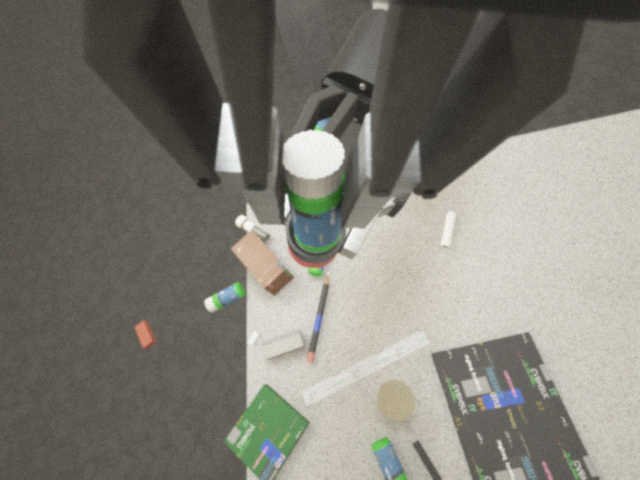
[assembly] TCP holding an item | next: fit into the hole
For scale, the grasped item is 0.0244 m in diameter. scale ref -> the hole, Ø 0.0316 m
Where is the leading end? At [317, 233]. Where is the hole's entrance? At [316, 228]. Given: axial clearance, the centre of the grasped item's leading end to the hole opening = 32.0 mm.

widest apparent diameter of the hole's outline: 49 px
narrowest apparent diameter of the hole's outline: 46 px
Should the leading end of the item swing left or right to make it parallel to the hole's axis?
left
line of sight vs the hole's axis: 18 degrees
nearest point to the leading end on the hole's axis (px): [319, 211]
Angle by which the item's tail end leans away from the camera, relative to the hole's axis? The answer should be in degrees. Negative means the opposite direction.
+11
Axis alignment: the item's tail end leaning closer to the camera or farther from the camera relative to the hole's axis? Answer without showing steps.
farther
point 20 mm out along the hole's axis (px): [318, 218]
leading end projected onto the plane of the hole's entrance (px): [315, 247]
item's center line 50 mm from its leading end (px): [313, 172]
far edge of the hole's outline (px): [320, 206]
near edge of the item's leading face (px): [314, 250]
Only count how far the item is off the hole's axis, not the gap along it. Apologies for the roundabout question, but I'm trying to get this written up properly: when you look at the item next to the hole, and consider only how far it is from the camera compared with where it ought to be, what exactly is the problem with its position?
It's too close to the camera
